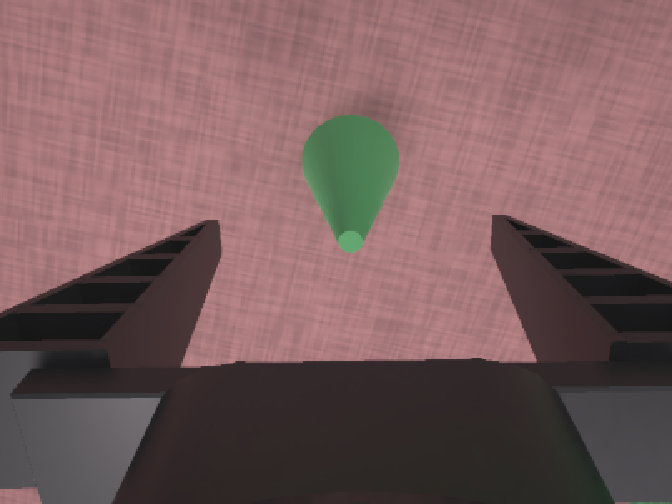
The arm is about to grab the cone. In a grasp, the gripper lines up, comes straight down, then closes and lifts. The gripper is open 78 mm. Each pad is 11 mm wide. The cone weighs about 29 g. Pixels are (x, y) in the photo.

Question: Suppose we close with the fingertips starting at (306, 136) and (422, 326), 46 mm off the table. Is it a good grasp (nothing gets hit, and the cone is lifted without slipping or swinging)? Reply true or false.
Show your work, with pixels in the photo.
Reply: Way in: clear.
The fingers overlap it by 19 mm from their tips.
Width at the pads: 16 mm
Once gripped, the pads press on it about 15° from head-on.
Weight: about 29 g
Center of mass: (350, 180), 1 mm horizontally from the middle of where it's gripped
The pads can hold that.
Answer: true
